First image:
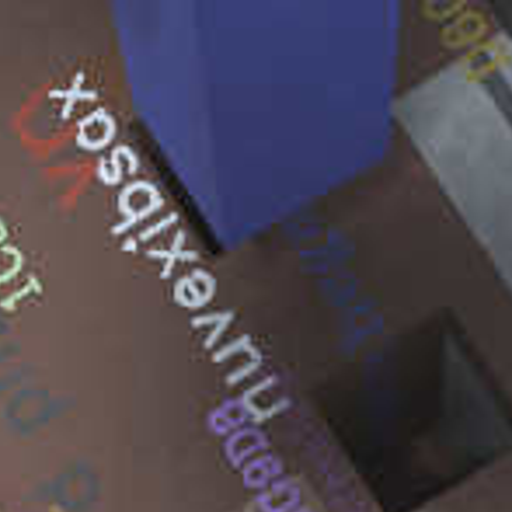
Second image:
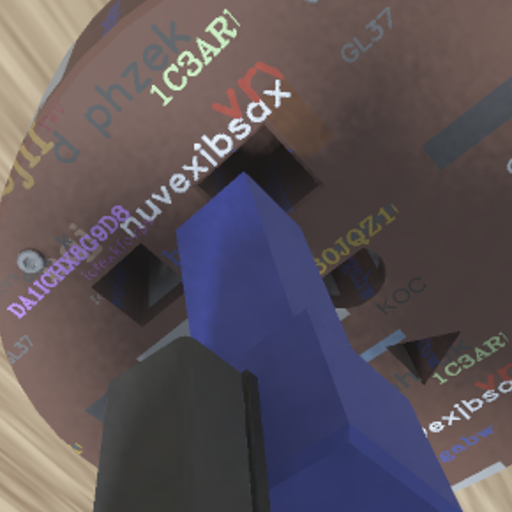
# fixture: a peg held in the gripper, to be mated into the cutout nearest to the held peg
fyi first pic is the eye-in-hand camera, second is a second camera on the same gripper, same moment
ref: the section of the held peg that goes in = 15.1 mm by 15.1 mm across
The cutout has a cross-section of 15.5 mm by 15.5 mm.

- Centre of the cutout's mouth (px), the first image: (242, 138)
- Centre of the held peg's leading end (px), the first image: (259, 129)
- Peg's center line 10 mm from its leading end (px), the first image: (252, 37)
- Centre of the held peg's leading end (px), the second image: (238, 228)
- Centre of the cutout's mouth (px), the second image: (259, 186)
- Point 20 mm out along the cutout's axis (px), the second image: (277, 243)
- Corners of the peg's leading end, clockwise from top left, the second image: (175, 230), (243, 171), (300, 227), (233, 279)
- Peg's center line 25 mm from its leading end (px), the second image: (265, 324)
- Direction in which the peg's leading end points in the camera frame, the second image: [-0.06, -0.63, 0.77]
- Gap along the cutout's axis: 9 mm
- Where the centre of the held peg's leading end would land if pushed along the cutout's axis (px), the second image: (232, 205)
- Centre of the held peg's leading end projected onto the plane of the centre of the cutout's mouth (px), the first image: (270, 193)
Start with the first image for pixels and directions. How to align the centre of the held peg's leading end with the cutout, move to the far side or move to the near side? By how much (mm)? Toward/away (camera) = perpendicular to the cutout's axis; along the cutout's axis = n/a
Far side, 6 mm
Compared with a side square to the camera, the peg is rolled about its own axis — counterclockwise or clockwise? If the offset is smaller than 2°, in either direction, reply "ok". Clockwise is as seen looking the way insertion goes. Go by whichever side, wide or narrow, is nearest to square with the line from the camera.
Counterclockwise
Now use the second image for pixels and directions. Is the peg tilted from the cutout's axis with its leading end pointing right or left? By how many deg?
Left, 1°
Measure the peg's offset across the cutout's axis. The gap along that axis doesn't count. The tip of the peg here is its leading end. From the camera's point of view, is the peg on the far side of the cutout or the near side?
The far side
